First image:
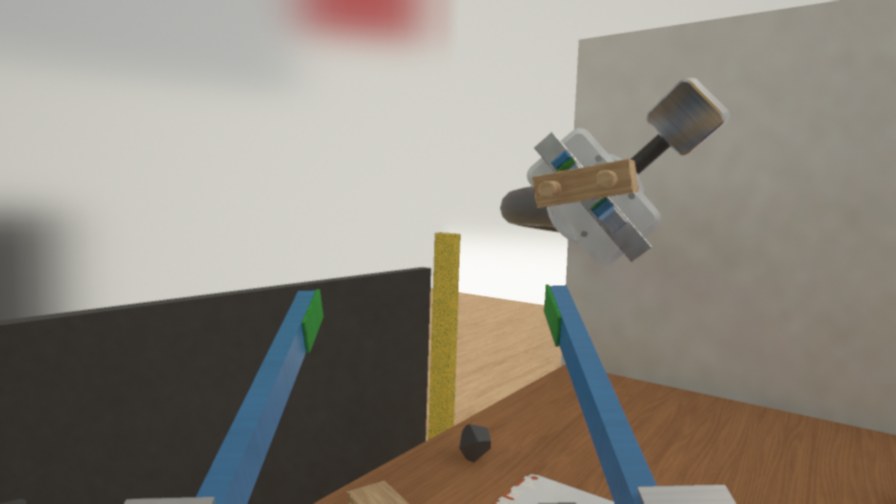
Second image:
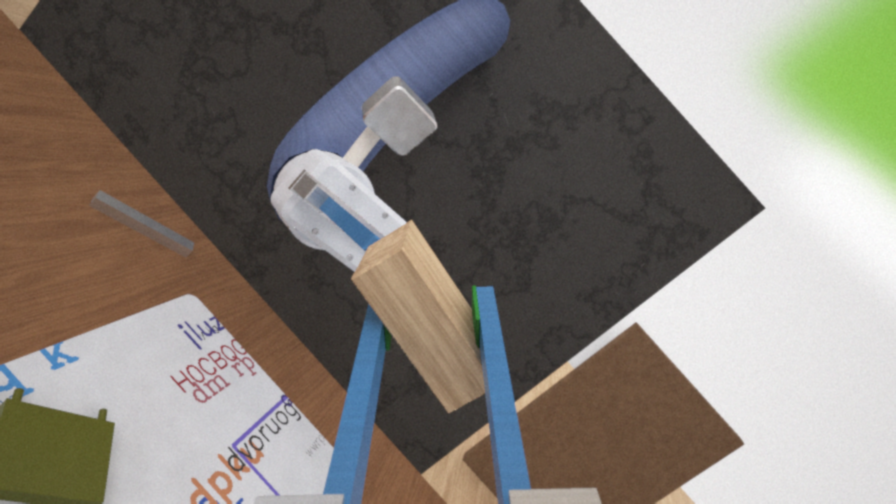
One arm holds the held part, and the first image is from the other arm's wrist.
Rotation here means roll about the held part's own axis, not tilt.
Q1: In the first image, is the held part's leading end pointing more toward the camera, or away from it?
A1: toward

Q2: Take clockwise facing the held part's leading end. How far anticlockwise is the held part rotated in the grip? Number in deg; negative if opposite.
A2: -31

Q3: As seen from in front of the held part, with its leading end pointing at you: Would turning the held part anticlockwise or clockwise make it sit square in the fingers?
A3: anticlockwise
